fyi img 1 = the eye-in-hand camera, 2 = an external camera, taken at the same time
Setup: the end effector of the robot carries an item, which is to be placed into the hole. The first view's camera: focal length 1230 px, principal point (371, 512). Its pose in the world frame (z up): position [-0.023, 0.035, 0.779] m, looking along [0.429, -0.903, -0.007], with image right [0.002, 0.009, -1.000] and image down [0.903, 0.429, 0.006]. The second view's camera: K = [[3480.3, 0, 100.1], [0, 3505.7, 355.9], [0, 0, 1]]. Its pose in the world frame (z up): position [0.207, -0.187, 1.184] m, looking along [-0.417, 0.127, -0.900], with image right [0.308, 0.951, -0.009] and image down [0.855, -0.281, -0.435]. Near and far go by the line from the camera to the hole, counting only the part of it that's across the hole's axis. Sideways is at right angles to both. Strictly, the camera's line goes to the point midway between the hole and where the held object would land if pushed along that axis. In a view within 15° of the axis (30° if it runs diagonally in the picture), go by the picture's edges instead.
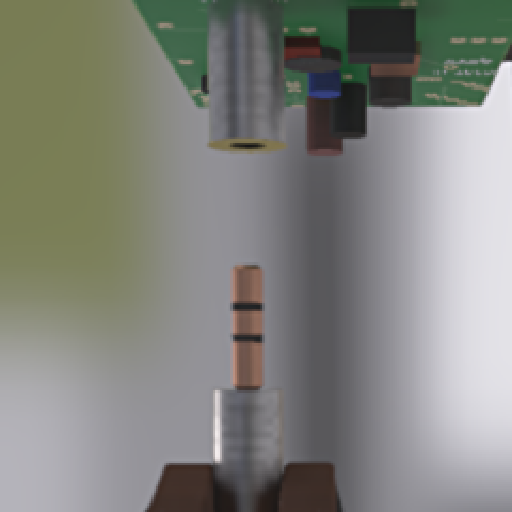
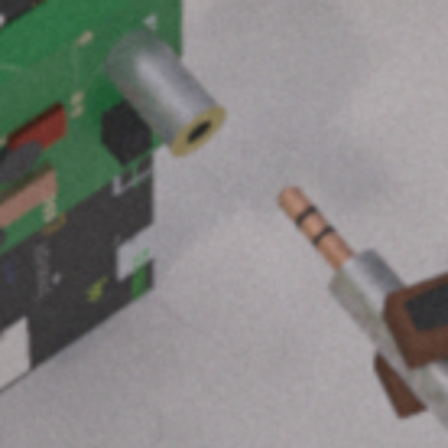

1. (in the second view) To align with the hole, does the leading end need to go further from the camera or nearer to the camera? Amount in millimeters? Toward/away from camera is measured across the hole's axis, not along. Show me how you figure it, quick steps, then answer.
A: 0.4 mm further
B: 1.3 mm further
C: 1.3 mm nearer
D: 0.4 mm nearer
The second view: leading end at (285, 192), hole at (198, 131)
The first view: leading end at (247, 264), hole at (247, 145)
Let g be the gap along the axis, d the offset away from the second view's camera, and s the offset to the right in the second view
s ≈ 3.2 mm
In the second view it looks 13.1 mm out along the axis: 0.92 g + 0.38 d = 13.1
In the first view it looks -0.2 mm across the axis (right is positive): 0.91 d - 0.42 s = -0.2
Solving: g = 13.7 mm, d = 1.3 mm
=> C

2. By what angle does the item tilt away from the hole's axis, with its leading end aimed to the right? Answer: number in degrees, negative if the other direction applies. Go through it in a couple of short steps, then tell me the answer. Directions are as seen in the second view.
Leading end at (285, 192)
30 mm back along its center line: (431, 362)
If it were straight, that would be at (434, 362)
The difference has a component of 2.6 px to the left
At about 8.06 px/mm, that's 2.6 / 8.06 = 0.3 mm
Its back end leans asin(0.3 / 30) = 1° that way, so its leading end points to the right
=> 1

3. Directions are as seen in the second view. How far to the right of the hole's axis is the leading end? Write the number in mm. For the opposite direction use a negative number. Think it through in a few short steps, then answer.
Leading end at (285, 192), hole at (198, 131)
Gap along the axis ≈ 13.7 mm
Pushed straight in, it lands at (219, 117)
Its miss has a component of 25.0 px to the right
Scale that way ≈ 7.79 px/mm
Offset = 25.0 / 7.79 = 3.2 mm
=> 3.2
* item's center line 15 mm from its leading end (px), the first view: (247, 398)
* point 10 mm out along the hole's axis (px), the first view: (248, 234)
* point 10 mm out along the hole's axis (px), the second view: (246, 186)
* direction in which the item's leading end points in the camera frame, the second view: [-0.59, -0.72, 0.37]
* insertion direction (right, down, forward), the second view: [-0.60, -0.72, 0.35]
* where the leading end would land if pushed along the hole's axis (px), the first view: (245, 139)
